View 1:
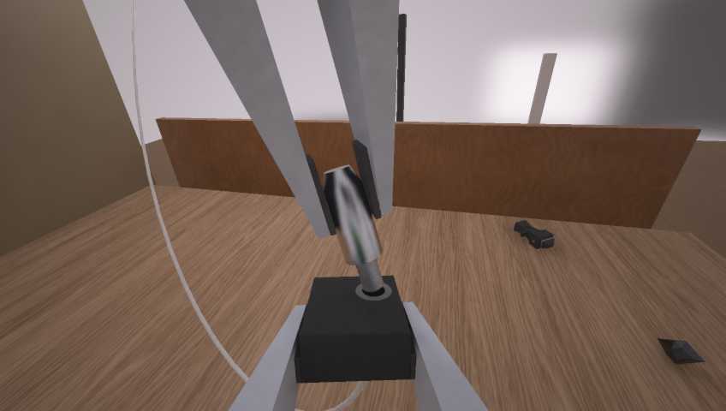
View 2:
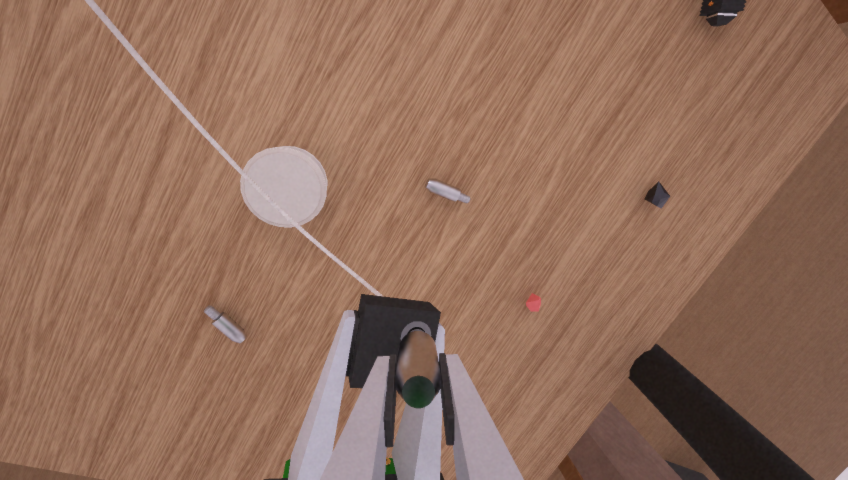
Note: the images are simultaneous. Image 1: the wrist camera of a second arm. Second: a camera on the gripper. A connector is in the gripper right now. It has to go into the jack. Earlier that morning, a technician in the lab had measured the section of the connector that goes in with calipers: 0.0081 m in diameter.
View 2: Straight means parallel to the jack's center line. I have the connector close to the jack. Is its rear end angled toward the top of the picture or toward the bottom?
Top

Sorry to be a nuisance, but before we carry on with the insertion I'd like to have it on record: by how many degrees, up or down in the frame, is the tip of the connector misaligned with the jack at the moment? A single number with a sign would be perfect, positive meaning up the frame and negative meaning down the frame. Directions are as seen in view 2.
-3.7°

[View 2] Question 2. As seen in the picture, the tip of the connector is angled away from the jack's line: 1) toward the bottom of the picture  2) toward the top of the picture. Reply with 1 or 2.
1

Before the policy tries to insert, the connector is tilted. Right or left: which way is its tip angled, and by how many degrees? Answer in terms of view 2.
Right, 15.3 degrees

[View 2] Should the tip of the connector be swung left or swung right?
It should be swung left.
